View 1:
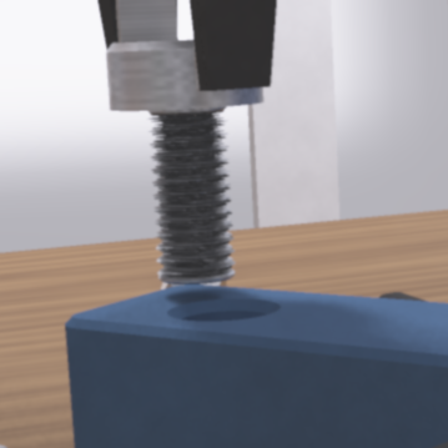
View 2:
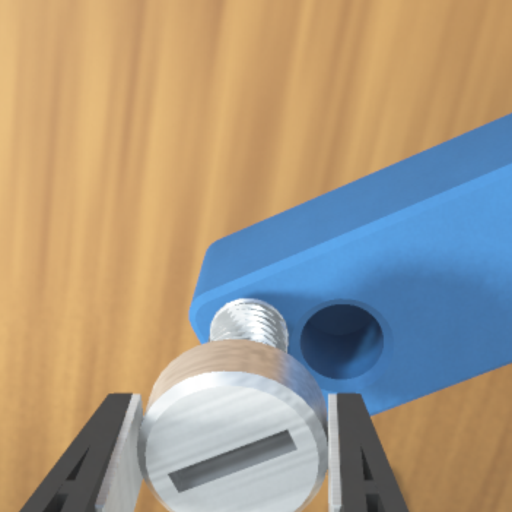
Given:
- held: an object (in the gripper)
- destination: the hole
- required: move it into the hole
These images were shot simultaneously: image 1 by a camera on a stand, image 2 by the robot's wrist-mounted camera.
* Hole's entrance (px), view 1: (223, 309)
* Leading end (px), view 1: (197, 278)
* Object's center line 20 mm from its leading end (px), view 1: (191, 178)
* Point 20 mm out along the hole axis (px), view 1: (218, 204)
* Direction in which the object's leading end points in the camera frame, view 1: [0.05, 0.98, 0.19]
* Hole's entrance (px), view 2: (342, 346)
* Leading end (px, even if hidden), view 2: (249, 332)
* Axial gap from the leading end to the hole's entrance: 0.31 cm
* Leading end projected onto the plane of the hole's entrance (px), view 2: (250, 326)
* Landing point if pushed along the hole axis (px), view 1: (198, 293)
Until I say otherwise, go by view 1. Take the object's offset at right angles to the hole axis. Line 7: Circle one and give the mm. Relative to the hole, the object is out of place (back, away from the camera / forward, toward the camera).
Back, away from the camera, 18.7 mm
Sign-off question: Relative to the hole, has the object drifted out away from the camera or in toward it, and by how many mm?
Out away from the camera, 18.7 mm
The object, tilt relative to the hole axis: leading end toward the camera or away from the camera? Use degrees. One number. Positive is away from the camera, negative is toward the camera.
0
